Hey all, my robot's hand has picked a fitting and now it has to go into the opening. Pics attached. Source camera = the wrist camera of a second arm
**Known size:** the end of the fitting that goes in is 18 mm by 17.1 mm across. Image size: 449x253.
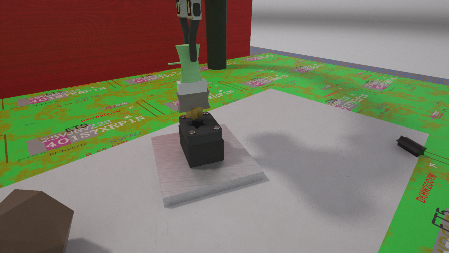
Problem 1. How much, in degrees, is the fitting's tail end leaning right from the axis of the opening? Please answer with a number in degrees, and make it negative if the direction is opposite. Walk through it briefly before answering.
Tip at (195, 116)
50 mm back along its center line: (190, 69)
If it were straight, that would be at (192, 69)
The difference has a component of 1.7 px left
At about 1.05 px/mm, that's 1.7 / 1.05 = 1.6 mm
Its tail end leans asin(1.6 / 50) = 2° that way, so its tip points right
So: -2

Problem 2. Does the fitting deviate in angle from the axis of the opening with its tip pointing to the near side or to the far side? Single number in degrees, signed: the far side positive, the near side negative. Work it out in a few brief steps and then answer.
If it were straight, the fitting would be seen about 65° from end-on
It's seen about 65° from end-on
Its tail end leans 65 - 65 = 0°
So: 0

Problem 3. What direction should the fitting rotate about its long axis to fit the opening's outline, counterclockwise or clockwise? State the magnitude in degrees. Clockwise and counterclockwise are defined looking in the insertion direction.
Unclear from this view: probably between 6 degrees clockwise and 22 degrees counterclockwise. I'd look again from closer, or from another side.

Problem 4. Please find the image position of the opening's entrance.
(197, 124)

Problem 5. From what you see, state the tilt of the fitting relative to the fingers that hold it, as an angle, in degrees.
2 degrees

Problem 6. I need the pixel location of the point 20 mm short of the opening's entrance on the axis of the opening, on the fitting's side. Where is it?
(196, 106)

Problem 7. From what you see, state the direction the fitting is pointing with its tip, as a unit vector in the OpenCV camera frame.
[0.02, 0.89, 0.46]

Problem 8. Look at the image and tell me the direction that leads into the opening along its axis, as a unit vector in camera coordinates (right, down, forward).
[-0.01, 0.89, 0.47]

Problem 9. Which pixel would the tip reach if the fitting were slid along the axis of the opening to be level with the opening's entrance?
(195, 121)
